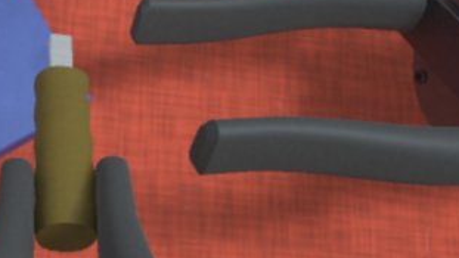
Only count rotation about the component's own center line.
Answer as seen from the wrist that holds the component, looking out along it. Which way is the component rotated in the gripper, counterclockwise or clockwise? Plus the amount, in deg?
12.6° clockwise
